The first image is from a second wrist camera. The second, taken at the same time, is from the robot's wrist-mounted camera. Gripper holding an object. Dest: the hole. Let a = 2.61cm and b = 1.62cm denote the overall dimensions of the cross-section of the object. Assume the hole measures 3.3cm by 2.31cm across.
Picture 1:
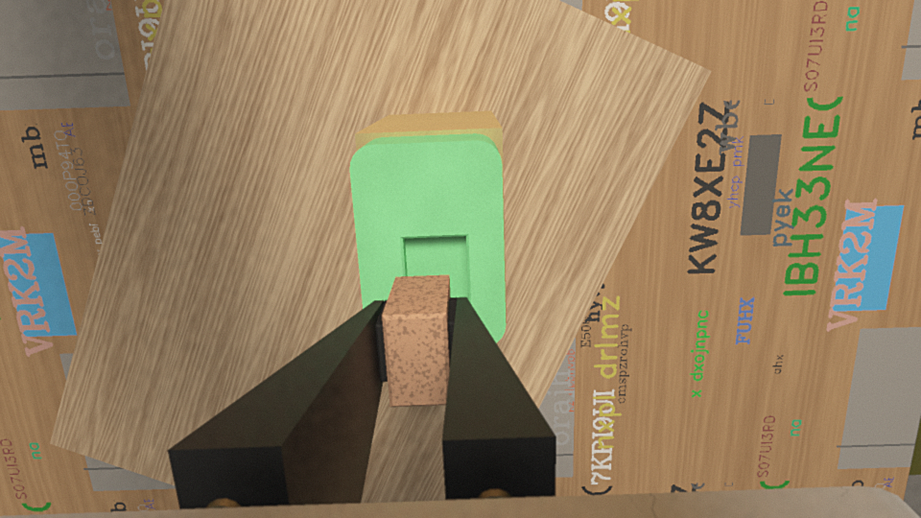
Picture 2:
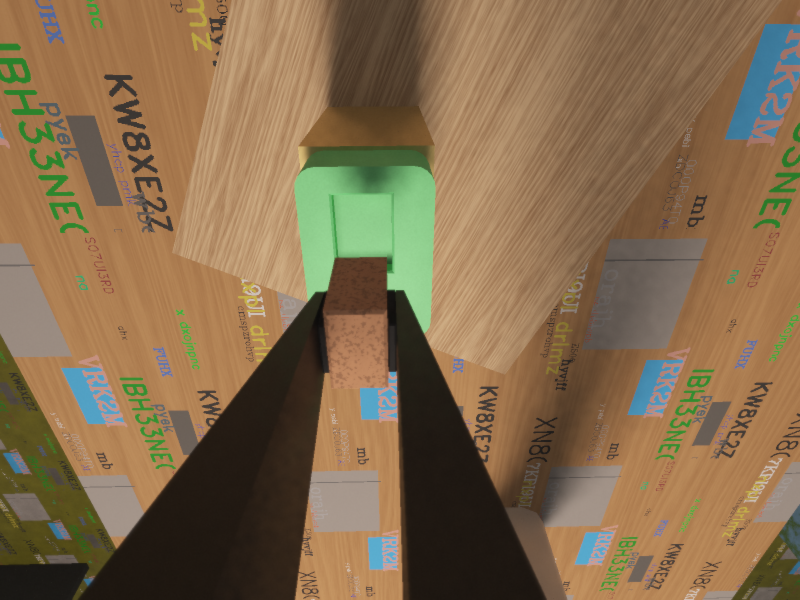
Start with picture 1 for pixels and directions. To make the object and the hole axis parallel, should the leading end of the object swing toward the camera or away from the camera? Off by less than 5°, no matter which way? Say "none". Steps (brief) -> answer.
If it were straight, the object would be seen about 22° from end-on
It's seen about 22° from end-on
Its rear end leans 22 - 22 = 0°
=> none
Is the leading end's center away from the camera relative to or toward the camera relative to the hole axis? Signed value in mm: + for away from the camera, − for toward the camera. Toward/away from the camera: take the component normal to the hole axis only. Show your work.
Picture 1: leading end at (425, 315), hole at (436, 280)
Picture 2: leading end at (362, 292), hole at (363, 235)
Let g be the gap along the axis, d the offset away from picture 1's camera, and s the offset to the right in picture 1
s ≈ -2.0 mm
In picture 1 it looks 10.9 mm out along the axis: 0.32 g + 0.95 d + 0.01 s = 10.9
In picture 2 it looks 18.3 mm out along the axis: 0.39 g - 0.92 d - 0.05 s = 18.3
Solving: g = 41.1 mm, d = -2.4 mm
=> -2.4
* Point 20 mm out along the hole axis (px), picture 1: (434, 299)
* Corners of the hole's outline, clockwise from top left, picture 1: (402, 239), (466, 236), (469, 321), (408, 323)
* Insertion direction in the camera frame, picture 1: [0.00, -0.29, 0.96]
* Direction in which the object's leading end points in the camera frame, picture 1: [0.00, -0.29, 0.96]
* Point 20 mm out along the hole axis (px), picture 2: (360, 256)
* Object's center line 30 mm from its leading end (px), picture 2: (358, 347)
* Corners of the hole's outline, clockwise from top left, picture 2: (331, 195), (391, 195), (392, 271), (337, 272)
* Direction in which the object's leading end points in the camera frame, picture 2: [-0.03, -0.51, 0.86]
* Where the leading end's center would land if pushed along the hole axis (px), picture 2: (367, 241)
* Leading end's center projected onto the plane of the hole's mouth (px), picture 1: (432, 273)
